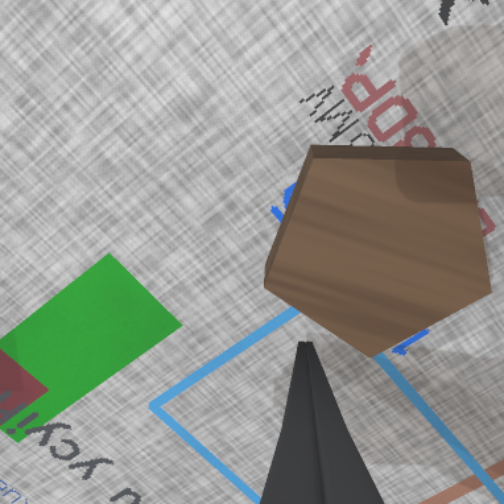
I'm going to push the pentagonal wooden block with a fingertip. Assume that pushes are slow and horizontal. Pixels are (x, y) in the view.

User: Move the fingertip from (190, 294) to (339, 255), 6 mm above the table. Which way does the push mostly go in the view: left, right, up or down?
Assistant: right

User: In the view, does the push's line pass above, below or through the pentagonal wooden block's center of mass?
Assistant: Through it

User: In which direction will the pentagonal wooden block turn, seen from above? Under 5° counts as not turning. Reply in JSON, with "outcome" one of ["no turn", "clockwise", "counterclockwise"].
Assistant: {"outcome": "no turn"}
